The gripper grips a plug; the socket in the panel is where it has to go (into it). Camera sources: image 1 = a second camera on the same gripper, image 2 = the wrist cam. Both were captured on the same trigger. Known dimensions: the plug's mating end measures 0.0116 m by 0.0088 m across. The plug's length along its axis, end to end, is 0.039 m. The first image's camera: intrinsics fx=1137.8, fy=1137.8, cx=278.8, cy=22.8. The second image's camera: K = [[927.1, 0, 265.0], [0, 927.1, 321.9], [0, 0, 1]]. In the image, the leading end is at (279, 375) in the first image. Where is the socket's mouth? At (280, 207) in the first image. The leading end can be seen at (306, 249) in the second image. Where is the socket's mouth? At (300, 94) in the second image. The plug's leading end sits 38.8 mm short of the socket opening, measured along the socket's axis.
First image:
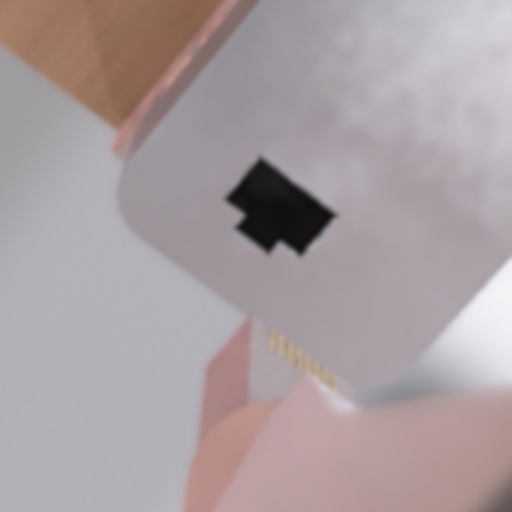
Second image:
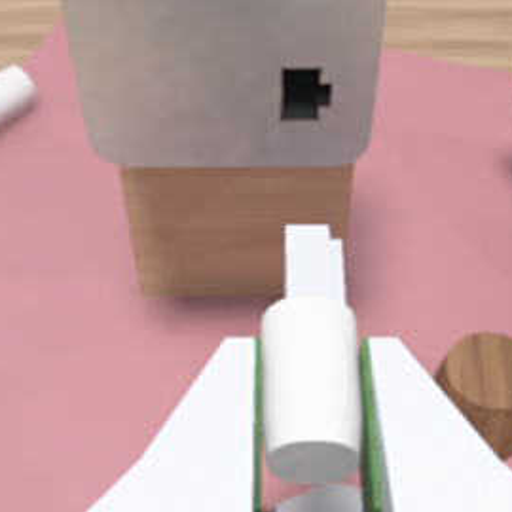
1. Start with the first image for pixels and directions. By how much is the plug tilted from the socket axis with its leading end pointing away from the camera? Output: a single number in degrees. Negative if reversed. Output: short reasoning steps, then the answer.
If it were straight, the plug would be seen about 31° from end-on
It's seen about 31° from end-on
Its rear end leans 31 - 31 = 0°
Answer: 0
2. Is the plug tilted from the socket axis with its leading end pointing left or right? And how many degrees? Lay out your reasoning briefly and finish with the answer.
Leading end at (279, 375)
10 mm back along its center line: (280, 440)
If it were straight, that would be at (279, 440)
The difference has a component of 0.5 px right
At about 12.33 px/mm, that's 0.5 / 12.33 = 0.0 mm
Its rear end leans asin(0.0 / 10) = 0° that way
Answer: 0°
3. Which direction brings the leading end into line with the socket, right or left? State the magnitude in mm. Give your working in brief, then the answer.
Leading end at (279, 375), socket at (280, 207)
Gap along the axis ≈ 38.8 mm
Pushed straight in, it lands at (279, 206)
Its miss has a component of 1.2 px left
Scale that way ≈ 8.15 px/mm
Offset = 1.2 / 8.15 = 0.1 mm
Answer: 0.1 mm right
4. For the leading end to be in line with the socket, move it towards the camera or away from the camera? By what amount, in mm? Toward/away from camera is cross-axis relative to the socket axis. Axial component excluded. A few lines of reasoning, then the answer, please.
The first image: leading end at (279, 375), socket at (280, 207)
The second image: leading end at (306, 249), socket at (300, 94)
Let g be the gap along the axis, d the offset away from the first image's camera, and s the offset to the right in the first image
s ≈ -0.1 mm
In the first image it looks 14.9 mm out along the axis: 0.39 g + 0.92 d = 14.9
In the second image it looks 24.5 mm out along the axis: 0.63 g - 0.45 d - 0.63 s = 24.5
Solving: g = 38.7 mm, d = -0.2 mm
Answer: 0.2 mm away
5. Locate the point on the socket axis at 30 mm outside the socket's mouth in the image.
(281, 327)
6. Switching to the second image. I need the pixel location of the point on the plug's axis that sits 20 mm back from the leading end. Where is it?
(309, 348)
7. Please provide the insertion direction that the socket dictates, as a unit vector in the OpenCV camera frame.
[0.00, -0.79, 0.61]
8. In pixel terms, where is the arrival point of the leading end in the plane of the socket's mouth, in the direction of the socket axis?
(300, 95)
